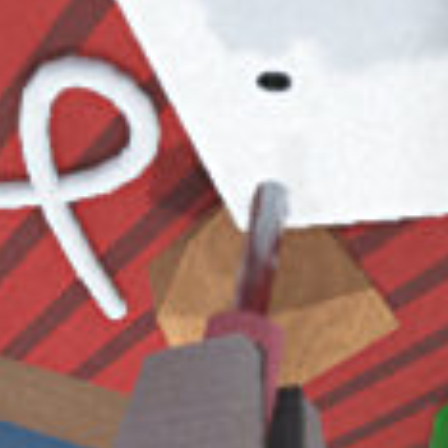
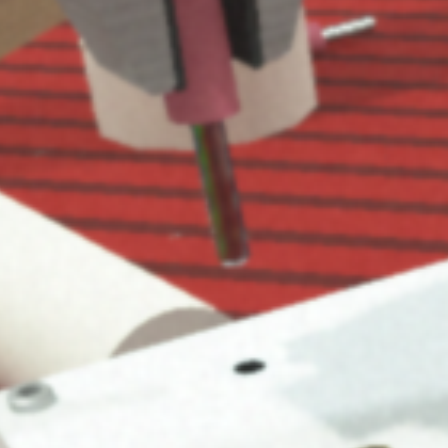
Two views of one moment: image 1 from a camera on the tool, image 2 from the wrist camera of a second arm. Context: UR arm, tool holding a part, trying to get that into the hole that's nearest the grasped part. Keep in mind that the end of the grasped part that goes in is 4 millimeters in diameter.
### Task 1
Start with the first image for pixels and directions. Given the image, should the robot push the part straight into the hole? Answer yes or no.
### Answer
No. Swing the part's rear end 5 deg to the right, pivoting on its tip. Move the part 0.9 mm to the left. Then slide it straight in.
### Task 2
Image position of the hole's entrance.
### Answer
(274, 81)
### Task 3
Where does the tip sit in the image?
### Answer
(273, 186)
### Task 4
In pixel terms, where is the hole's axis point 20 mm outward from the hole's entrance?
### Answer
(261, 227)
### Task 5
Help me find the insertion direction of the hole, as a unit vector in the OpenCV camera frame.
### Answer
[0.08, -0.90, 0.43]
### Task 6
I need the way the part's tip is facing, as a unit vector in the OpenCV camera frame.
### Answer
[0.17, -0.90, 0.40]
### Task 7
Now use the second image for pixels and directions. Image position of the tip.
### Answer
(235, 261)
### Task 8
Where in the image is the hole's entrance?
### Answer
(249, 367)
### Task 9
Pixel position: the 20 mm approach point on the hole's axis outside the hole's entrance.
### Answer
(223, 218)
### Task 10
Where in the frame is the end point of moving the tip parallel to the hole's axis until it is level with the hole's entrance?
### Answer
(253, 370)
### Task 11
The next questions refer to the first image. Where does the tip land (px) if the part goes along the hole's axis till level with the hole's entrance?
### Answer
(282, 79)
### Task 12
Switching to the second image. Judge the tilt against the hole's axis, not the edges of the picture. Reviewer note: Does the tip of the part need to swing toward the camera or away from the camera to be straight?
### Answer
The tip needs to swing 5° away from the camera.
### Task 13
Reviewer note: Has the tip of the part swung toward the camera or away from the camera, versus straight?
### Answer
The tip has swung 5° toward the camera.
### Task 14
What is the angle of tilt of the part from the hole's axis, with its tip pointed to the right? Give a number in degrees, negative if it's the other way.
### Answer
2
